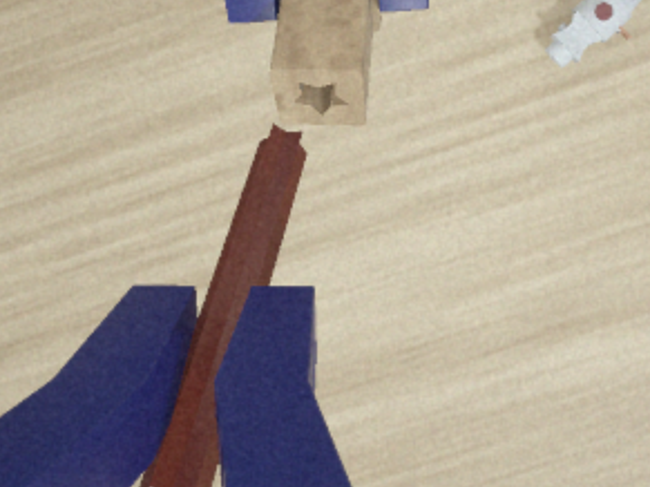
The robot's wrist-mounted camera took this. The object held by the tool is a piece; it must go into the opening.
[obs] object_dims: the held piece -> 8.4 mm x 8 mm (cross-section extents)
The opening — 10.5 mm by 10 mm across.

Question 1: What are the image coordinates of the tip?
[285, 141]
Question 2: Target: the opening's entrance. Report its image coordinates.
[319, 98]
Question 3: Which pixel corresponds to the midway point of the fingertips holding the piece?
[225, 321]
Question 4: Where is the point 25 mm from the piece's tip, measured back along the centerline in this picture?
[248, 255]
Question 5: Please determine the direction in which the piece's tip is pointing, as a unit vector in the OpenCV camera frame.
[0.11, -0.66, 0.74]
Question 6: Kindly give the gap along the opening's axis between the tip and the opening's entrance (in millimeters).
10.3
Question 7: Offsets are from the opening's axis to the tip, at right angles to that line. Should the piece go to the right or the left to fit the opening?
It should go to the right.
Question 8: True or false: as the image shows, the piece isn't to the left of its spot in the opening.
False
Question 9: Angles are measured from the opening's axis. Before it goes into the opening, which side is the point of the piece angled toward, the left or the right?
It's angled toward the right.
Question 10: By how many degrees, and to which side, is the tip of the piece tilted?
7° to the right
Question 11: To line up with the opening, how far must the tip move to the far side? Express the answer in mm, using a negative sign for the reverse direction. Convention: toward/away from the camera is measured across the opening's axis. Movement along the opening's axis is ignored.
0.8
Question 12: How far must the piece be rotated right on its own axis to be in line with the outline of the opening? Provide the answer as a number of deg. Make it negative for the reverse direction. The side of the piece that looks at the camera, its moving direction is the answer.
-13
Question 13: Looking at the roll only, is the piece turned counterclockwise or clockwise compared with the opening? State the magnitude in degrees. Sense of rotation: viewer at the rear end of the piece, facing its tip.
13° clockwise
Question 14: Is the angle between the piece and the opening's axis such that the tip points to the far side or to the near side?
far side
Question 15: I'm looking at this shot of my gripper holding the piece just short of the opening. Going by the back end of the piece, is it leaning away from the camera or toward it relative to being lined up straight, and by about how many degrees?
Toward the camera, 12°
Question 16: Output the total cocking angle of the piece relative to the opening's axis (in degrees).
14
